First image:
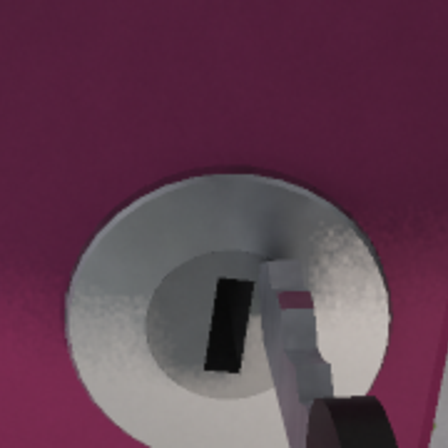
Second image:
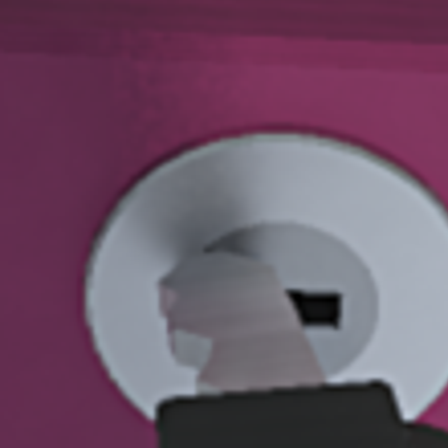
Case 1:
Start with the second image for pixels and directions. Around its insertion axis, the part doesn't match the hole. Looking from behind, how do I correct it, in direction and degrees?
Clockwise by 7°

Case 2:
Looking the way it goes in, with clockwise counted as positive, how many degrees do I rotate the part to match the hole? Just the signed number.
+7

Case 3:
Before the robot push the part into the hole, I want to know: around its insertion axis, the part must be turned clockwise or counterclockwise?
Clockwise

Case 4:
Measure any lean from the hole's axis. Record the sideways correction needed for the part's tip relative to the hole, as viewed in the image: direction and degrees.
Right, 10°

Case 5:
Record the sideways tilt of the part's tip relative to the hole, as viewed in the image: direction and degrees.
Left, 10°

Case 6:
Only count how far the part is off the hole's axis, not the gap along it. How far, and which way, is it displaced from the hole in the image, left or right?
5.0 mm left

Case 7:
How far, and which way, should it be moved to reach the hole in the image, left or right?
5.0 mm right

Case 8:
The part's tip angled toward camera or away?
away

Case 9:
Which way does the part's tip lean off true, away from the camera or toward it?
Away

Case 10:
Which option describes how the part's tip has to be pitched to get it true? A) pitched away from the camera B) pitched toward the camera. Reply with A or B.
B

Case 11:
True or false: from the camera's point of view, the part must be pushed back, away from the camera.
True

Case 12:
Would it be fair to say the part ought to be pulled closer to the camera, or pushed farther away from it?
pushed
